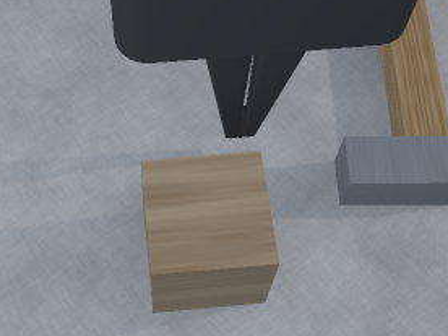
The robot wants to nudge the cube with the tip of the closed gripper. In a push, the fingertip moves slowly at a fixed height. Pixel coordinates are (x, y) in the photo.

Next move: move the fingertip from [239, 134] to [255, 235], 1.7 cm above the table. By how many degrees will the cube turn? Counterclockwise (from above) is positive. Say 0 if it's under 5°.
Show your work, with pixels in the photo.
In the photo, it goes mostly down.
The center of mass is at [205, 234]. Projected to the push's height, it's at [203, 244].
The push's line passes right of the center of mass.
Pushing down, right of the center of mass, turns it clockwise.
Answer: -26
